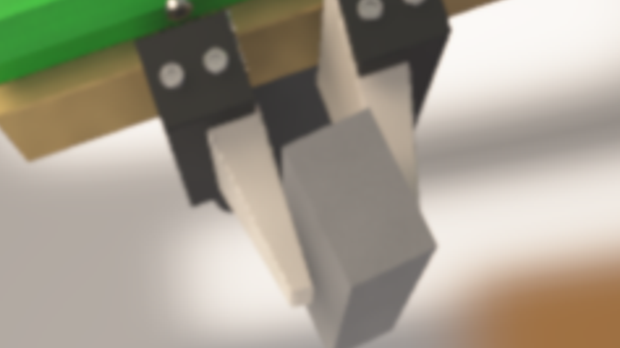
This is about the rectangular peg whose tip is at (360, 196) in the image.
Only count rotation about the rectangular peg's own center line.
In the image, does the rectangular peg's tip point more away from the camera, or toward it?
Toward

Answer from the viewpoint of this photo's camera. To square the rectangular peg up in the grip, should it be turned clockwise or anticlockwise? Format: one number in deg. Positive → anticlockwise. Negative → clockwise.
-7

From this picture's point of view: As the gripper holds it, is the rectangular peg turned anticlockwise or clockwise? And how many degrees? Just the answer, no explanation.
Anticlockwise, 7°

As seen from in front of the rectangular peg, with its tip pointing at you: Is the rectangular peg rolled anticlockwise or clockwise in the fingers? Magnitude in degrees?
Anticlockwise, 7°

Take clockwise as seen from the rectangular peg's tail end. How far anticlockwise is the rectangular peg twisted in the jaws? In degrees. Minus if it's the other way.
-7
